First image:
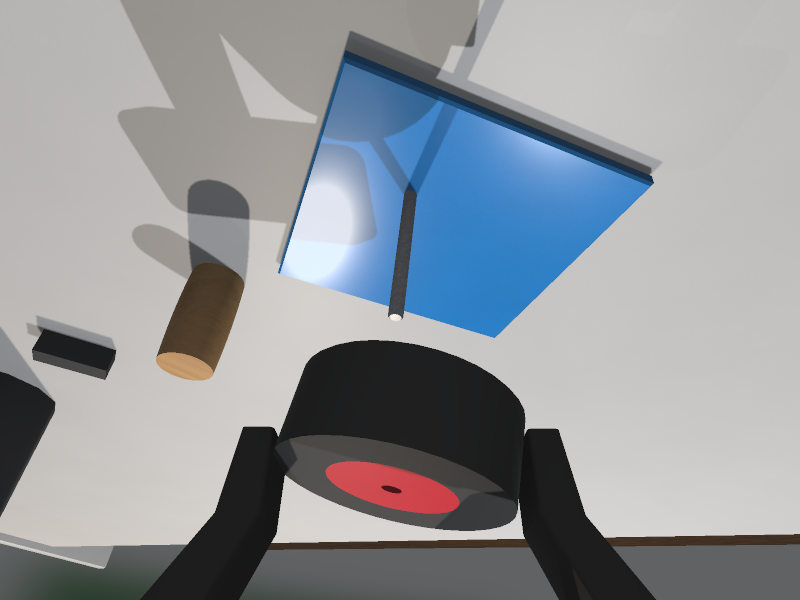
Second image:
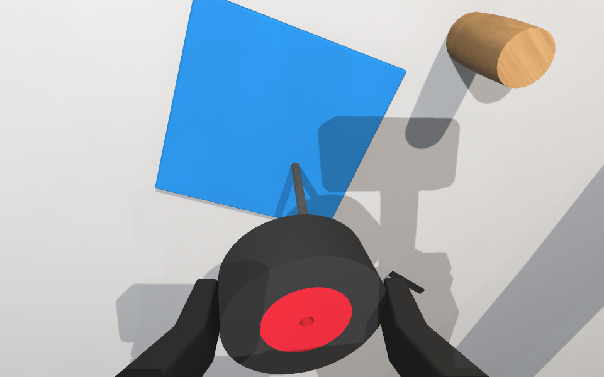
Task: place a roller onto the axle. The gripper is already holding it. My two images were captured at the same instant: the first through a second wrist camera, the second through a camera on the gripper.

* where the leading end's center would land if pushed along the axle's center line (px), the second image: [288, 229]
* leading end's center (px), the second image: [293, 273]

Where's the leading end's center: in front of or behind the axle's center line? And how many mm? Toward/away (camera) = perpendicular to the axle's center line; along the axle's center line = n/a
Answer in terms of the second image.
2.1 mm behind
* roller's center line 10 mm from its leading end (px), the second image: [300, 297]
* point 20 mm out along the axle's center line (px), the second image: [310, 260]
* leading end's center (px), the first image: [411, 400]
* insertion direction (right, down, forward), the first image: [0.10, -0.80, 0.60]
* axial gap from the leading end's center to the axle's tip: 22.5 mm
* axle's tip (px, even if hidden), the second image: [304, 222]
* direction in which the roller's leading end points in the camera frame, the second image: [-0.22, -0.51, 0.83]
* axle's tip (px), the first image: [395, 317]

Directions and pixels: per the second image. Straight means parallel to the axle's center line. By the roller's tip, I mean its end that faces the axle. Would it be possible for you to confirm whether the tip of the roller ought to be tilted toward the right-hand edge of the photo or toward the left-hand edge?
It ought to be tilted toward the right-hand edge.
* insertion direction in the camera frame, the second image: [-0.09, -0.53, 0.85]
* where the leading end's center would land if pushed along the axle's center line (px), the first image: [419, 312]
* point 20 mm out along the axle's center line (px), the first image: [386, 393]
